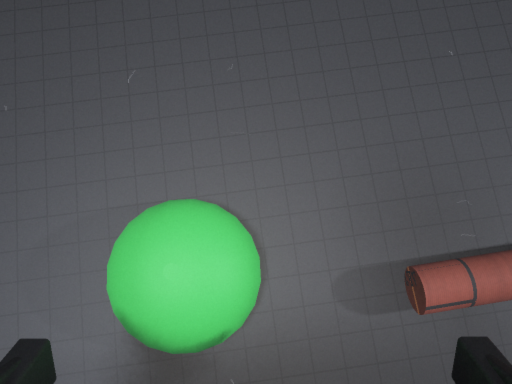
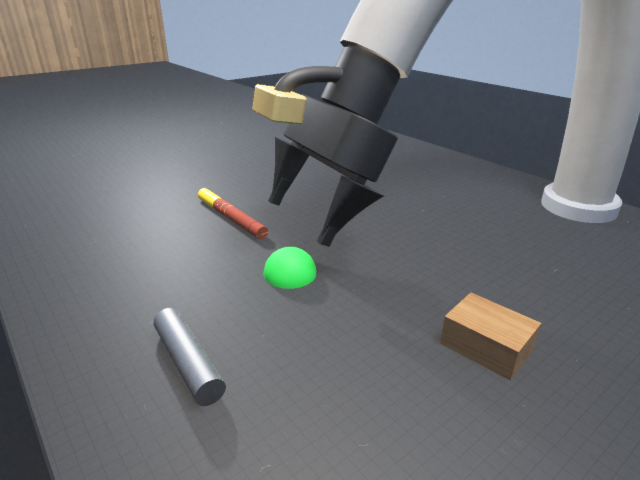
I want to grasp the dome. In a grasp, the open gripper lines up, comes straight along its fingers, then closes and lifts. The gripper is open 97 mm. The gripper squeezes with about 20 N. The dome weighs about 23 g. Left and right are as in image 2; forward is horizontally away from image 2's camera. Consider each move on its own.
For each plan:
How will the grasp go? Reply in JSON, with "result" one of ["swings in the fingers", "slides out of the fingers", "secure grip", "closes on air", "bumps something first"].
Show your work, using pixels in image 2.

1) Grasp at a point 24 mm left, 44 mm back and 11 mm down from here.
Open fingertips: (248, 232) and (293, 277)
Their height above the table: 31 mm
Way in: clear.
Between the pads: nothing. They close 9 mm to the side of it.
Answer: {"result": "closes on air"}

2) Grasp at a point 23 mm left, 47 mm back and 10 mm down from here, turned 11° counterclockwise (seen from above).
Open fingertips: (241, 235) and (303, 275)
Their height above the table: 32 mm
Way in: clear.
Between the pads: nothing. They close 11 mm to the side of it.
Answer: {"result": "closes on air"}
